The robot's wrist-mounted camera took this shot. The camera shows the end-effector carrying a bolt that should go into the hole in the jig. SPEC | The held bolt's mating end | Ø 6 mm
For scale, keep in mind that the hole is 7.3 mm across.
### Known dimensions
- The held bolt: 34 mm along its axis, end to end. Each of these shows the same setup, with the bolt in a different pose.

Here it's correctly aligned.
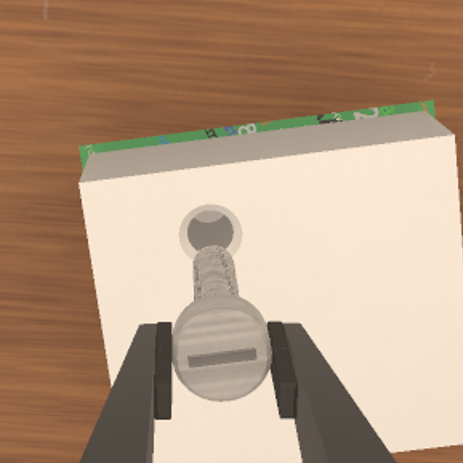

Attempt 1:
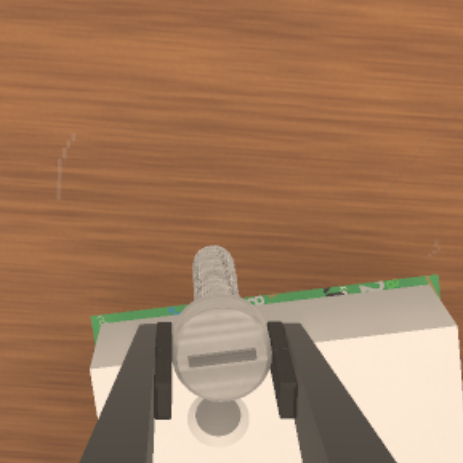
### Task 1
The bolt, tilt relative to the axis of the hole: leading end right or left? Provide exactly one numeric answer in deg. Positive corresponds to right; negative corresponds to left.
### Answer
-1
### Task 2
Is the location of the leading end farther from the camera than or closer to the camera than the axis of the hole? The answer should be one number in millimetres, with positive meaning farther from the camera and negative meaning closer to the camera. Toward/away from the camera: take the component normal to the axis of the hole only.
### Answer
-29
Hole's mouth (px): [218, 418]
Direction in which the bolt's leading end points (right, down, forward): [0.00, -0.25, 0.97]

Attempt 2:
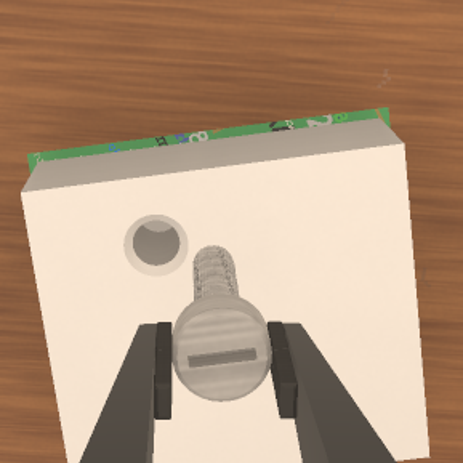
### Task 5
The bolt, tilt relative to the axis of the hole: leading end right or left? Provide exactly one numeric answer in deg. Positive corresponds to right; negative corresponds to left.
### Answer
0
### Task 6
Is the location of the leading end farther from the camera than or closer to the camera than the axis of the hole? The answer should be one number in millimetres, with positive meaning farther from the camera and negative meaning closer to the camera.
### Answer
0
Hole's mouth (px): [156, 245]
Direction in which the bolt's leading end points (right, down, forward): [0.00, -0.25, 0.97]

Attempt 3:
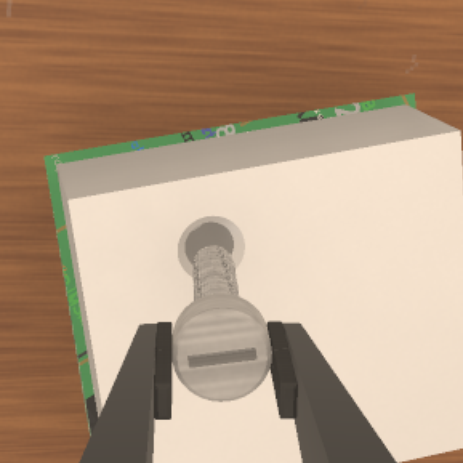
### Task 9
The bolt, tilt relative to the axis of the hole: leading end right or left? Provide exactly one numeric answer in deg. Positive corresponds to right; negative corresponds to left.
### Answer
+11
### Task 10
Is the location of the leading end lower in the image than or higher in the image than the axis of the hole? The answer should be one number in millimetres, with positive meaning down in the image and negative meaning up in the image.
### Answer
+2
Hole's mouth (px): [211, 249]
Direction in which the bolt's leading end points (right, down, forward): [0.00, -0.25, 0.97]

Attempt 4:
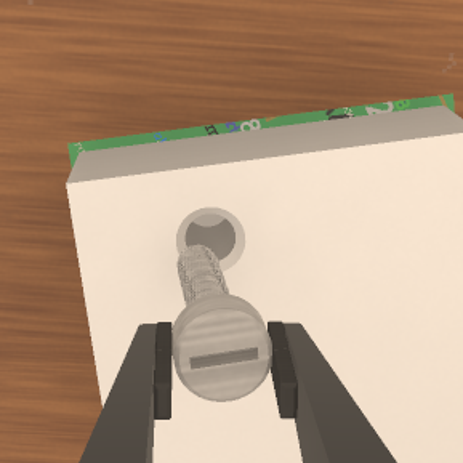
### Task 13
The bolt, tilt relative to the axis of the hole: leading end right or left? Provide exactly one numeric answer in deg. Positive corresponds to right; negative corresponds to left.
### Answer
-4
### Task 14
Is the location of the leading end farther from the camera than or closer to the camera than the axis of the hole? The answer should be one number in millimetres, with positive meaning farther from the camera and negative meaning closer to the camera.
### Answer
+3
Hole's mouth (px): [210, 240]
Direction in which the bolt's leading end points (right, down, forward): [-0.08, -0.26, 0.96]

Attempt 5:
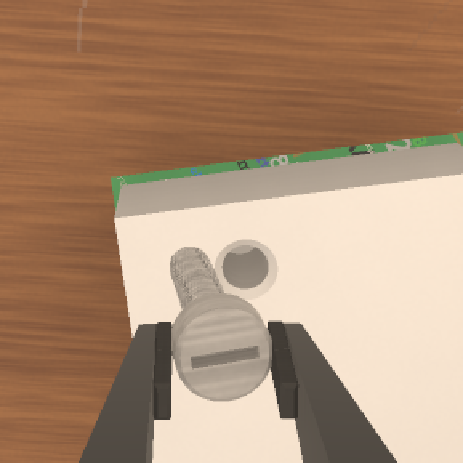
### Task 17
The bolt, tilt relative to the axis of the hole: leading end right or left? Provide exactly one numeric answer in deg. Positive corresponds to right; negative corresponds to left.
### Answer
-6
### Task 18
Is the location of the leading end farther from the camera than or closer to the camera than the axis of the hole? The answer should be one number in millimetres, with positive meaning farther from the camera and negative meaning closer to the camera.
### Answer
-6
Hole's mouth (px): [245, 269]
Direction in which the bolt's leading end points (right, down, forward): [-0.11, -0.25, 0.96]

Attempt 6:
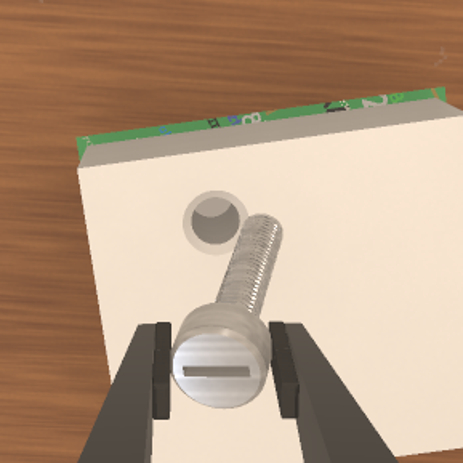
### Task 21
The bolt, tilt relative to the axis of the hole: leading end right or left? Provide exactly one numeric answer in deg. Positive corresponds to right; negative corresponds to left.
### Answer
+14
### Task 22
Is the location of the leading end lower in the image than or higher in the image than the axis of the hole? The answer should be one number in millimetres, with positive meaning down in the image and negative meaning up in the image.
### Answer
-1
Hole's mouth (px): [216, 223]
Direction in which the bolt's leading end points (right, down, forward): [0.22, -0.44, 0.87]

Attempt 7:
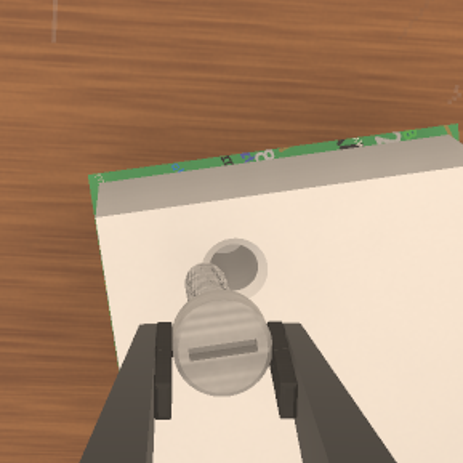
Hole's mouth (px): [234, 270]
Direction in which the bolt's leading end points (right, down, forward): [-0.04, -0.15, 0.99]
